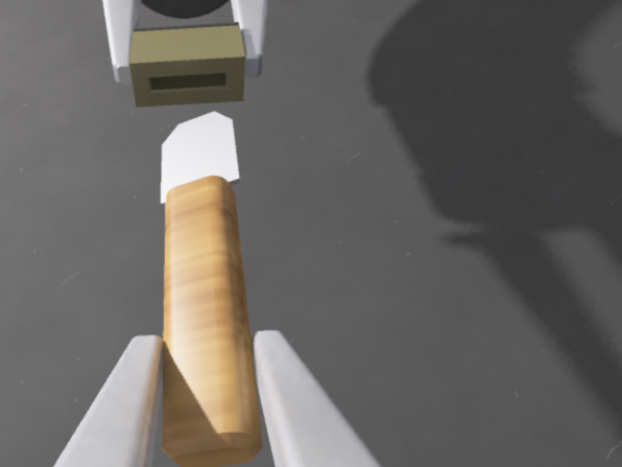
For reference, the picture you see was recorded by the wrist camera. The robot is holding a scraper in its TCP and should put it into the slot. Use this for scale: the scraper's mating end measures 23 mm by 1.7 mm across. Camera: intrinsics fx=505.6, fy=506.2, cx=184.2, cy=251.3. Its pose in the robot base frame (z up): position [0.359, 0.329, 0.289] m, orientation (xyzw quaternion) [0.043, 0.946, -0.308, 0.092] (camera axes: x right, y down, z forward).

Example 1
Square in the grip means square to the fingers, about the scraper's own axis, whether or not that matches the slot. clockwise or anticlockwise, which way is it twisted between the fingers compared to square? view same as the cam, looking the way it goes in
anticlockwise
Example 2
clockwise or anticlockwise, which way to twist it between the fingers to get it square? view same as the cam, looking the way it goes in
clockwise
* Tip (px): [196, 119]
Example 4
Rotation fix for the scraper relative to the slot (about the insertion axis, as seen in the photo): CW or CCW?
CW
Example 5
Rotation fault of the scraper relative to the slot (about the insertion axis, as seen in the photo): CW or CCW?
CCW
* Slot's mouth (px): [188, 82]
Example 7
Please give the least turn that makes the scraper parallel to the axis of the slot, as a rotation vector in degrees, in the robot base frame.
[0, 0, 0]
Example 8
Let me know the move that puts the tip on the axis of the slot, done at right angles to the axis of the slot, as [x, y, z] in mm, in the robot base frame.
[2.2, 0.0, 0.6]
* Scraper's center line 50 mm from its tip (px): [202, 237]
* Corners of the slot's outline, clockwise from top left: [149, 78], [226, 74], [226, 86], [151, 91]
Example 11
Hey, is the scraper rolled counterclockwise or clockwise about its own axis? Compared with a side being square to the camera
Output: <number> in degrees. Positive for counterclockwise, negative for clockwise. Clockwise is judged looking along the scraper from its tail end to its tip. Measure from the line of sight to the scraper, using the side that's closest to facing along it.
20
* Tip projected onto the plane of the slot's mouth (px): [195, 83]
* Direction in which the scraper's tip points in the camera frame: [-0.01, -0.77, 0.64]
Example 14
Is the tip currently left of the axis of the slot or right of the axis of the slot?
Right
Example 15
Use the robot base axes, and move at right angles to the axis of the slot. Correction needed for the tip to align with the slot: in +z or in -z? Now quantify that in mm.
+z, 0.6 mm
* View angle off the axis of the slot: 32 degrees
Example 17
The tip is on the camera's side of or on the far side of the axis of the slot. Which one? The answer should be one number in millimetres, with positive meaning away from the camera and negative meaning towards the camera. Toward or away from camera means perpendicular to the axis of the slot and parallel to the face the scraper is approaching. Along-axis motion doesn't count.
0.2
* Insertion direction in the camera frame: [-0.01, -0.77, 0.64]
